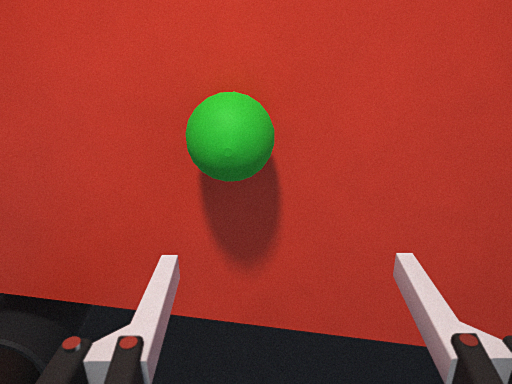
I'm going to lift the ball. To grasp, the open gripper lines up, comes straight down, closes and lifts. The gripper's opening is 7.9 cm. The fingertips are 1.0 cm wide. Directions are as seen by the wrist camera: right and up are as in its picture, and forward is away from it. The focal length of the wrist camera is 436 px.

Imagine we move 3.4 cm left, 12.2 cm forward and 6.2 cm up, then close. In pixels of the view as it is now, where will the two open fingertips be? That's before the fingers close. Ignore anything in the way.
(159, 138) and (281, 137)

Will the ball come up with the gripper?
Yes.
